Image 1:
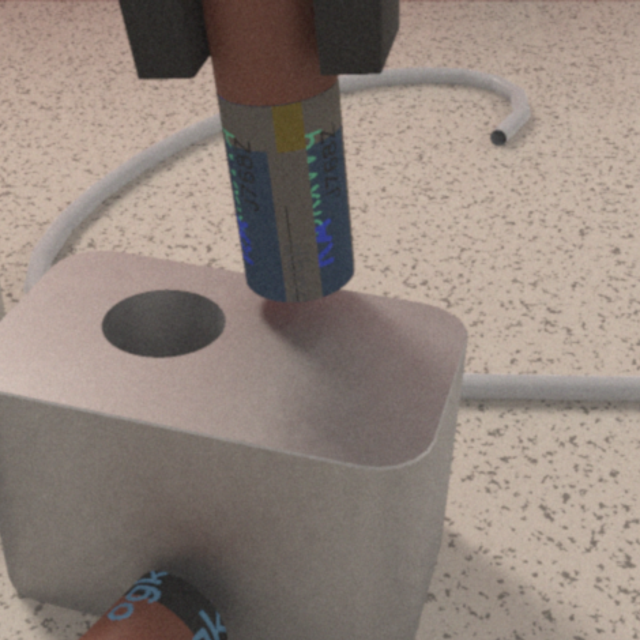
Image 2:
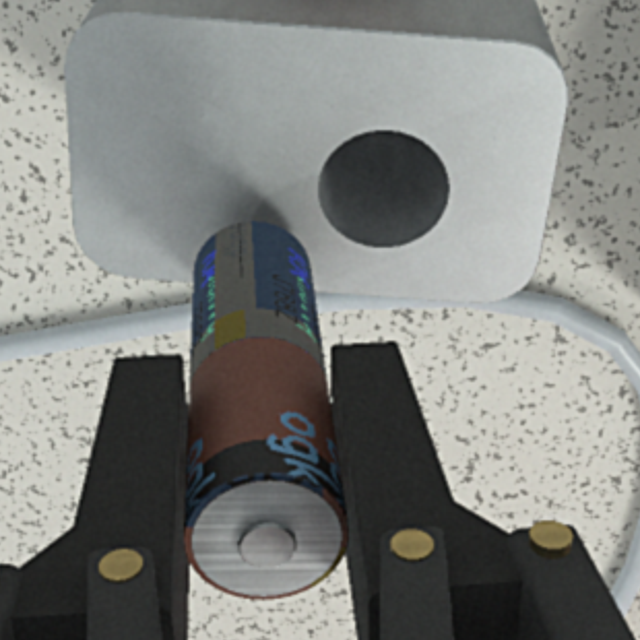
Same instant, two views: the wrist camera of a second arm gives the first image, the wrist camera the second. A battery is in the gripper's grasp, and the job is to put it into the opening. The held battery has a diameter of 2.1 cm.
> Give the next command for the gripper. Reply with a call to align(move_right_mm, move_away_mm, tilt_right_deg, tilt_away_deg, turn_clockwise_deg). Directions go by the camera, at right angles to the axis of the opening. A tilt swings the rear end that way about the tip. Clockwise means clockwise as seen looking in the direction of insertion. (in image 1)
align(-26.1, -6.6, 7, 0, 0)
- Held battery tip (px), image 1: (300, 273)
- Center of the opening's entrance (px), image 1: (163, 322)
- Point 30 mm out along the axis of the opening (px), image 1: (153, 176)
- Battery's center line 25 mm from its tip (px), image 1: (285, 153)
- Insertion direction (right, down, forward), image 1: [-0.01, 0.80, 0.60]
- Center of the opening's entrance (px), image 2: (383, 190)
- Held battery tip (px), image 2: (252, 272)
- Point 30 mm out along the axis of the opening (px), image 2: (384, 278)
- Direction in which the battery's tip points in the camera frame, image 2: [-0.08, -0.48, 0.87]
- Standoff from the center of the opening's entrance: 6 mm
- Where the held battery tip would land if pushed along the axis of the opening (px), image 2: (255, 256)
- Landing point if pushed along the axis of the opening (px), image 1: (299, 300)
